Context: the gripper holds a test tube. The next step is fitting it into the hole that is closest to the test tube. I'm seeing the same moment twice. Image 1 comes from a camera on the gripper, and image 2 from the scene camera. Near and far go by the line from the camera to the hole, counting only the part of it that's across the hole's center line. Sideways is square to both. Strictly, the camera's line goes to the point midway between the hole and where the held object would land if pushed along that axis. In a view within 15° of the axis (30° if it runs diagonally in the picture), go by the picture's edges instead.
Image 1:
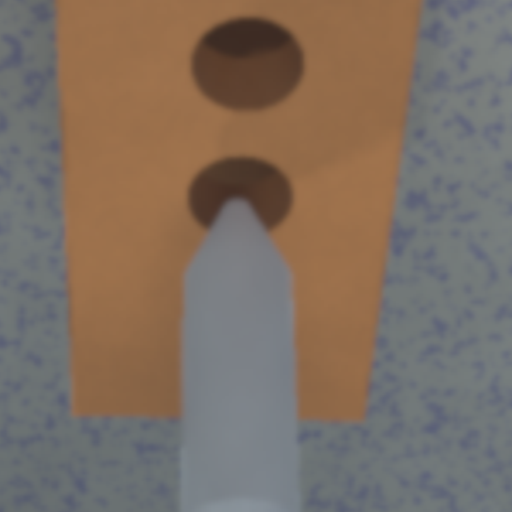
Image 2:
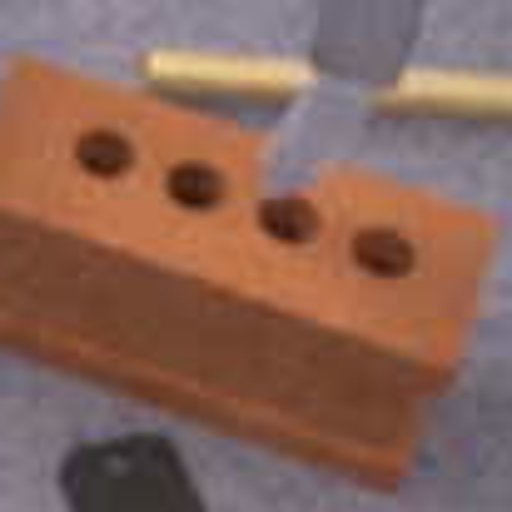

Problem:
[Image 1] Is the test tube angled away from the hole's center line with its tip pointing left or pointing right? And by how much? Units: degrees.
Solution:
right, 0.3°
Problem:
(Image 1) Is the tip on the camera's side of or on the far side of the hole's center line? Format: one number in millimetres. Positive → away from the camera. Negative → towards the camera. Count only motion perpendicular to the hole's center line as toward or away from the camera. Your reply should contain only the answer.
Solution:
-3
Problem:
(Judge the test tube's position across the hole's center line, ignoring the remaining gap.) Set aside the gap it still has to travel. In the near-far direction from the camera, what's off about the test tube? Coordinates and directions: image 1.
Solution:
It's too near the camera.
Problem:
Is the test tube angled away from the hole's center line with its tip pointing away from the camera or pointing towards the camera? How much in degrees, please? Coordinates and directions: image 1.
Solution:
towards, 7.7°
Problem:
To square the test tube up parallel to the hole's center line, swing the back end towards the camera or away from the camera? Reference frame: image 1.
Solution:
towards
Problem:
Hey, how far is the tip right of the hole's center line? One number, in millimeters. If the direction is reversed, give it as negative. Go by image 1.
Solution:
0
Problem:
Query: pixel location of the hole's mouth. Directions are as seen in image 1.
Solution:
(240, 198)
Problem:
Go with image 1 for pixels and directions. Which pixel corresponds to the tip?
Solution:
(237, 208)
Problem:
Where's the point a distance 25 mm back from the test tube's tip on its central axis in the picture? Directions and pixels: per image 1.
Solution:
(239, 450)
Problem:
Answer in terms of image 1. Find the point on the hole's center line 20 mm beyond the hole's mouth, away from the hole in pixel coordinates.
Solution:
(243, 356)
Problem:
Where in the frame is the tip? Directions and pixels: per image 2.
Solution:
(274, 193)
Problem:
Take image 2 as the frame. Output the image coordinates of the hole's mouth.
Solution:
(288, 218)
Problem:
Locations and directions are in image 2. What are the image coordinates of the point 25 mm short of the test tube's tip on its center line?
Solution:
(335, 99)
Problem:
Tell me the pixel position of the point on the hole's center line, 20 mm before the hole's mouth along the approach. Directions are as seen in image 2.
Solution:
(319, 139)
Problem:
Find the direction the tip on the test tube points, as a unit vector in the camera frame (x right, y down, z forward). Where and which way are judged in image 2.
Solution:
[-0.16, 0.59, 0.79]
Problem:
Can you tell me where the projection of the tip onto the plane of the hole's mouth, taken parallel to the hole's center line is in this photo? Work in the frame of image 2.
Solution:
(266, 213)
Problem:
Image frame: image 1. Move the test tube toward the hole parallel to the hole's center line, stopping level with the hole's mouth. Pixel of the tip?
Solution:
(236, 169)
